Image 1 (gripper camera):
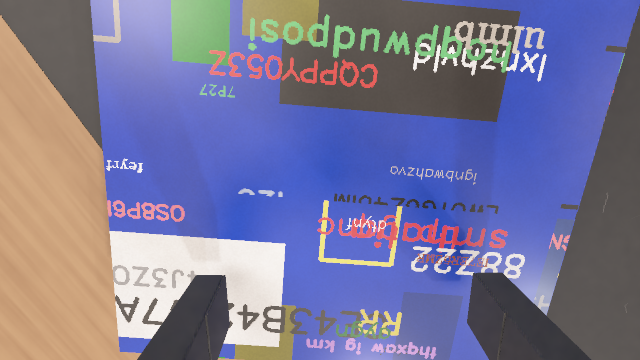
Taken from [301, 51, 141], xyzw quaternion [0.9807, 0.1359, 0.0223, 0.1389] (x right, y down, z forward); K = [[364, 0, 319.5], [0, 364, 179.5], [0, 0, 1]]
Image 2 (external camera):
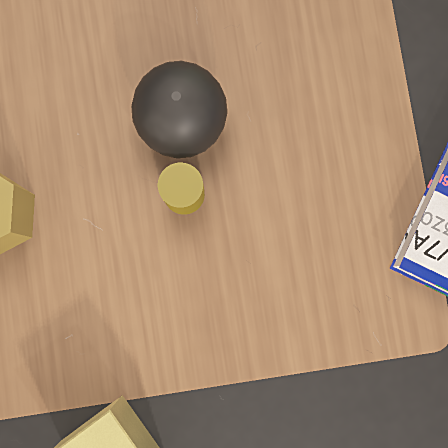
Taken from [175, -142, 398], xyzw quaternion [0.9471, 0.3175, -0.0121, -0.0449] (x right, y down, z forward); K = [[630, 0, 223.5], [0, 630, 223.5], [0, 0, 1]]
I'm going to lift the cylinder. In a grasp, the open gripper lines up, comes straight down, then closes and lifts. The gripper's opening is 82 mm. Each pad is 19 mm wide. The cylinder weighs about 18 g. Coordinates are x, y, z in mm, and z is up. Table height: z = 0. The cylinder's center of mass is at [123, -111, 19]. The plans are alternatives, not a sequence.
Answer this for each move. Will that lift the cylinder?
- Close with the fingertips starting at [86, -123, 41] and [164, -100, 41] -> No.
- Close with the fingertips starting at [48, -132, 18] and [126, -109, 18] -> No.
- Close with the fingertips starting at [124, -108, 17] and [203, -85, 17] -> No.
